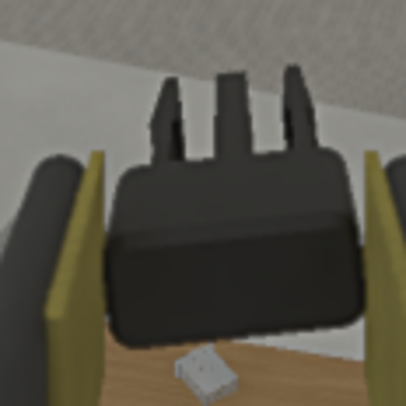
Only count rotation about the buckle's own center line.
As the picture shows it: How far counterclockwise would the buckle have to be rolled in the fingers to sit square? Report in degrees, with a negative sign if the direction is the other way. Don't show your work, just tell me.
-6
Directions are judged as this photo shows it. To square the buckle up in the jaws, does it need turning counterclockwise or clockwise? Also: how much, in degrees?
Clockwise, 6 deg
